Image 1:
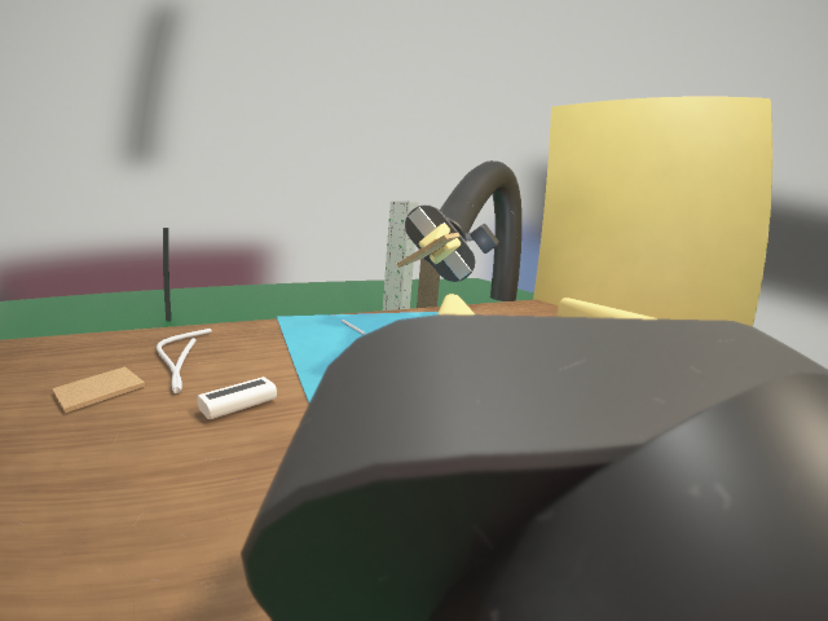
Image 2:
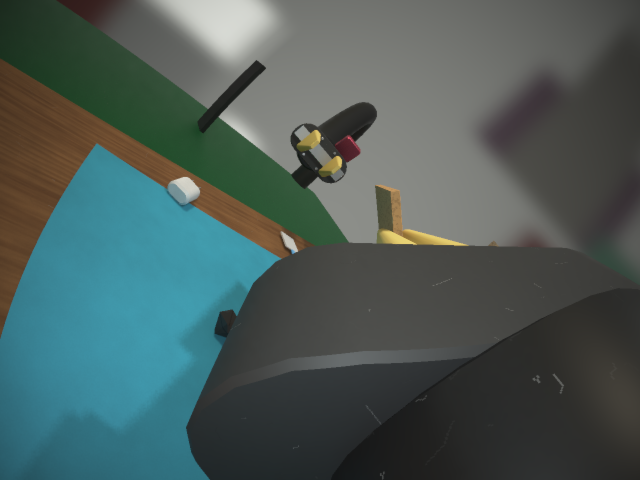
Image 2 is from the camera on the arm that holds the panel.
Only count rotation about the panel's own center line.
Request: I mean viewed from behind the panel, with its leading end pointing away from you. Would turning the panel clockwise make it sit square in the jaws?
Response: Yes
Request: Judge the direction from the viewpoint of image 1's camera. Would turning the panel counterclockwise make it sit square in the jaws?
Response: Yes
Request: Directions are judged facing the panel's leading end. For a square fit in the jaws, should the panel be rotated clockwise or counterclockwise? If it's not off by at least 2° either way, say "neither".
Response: Counterclockwise
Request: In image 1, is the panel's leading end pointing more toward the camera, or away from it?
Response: Toward
